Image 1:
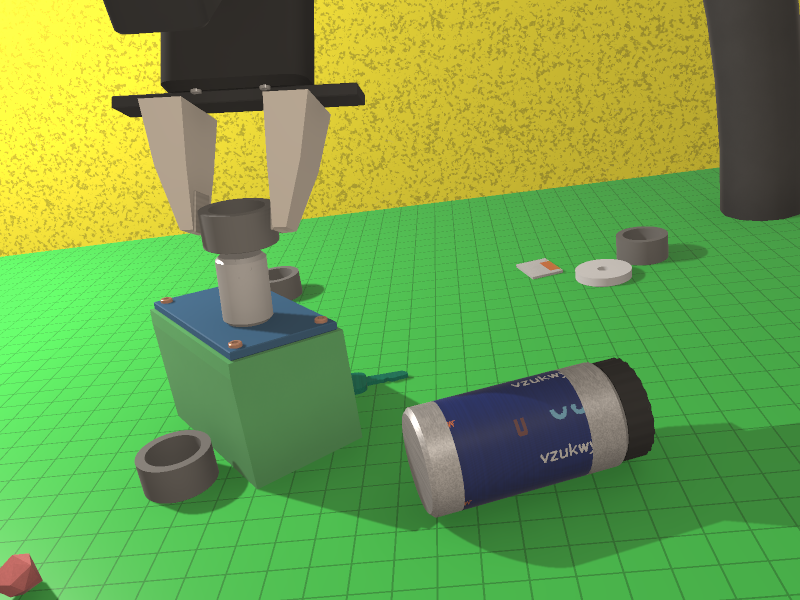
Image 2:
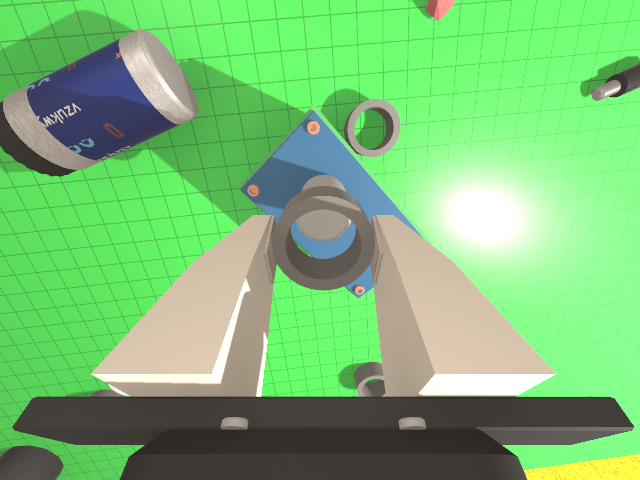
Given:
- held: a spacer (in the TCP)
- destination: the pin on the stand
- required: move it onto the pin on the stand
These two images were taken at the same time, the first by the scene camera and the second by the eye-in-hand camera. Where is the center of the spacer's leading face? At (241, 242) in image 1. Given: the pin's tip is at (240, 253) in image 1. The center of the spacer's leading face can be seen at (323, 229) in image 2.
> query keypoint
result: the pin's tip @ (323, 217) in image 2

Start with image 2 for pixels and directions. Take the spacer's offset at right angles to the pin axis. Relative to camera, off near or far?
Far
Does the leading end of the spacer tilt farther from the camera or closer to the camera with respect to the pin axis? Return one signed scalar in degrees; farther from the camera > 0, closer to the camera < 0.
2.1
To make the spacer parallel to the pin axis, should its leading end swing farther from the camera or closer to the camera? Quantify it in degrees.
2.1° closer
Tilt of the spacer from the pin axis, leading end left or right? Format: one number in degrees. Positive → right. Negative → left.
-0.1
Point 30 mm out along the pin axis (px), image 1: (232, 192)
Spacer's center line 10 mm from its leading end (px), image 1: (238, 223)
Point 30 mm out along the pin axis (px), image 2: (323, 247)
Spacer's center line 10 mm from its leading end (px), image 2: (323, 238)
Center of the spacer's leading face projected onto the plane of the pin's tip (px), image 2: (323, 225)
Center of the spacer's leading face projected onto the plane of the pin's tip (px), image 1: (242, 251)
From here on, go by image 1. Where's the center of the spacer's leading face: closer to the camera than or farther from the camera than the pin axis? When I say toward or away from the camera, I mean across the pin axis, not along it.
Farther
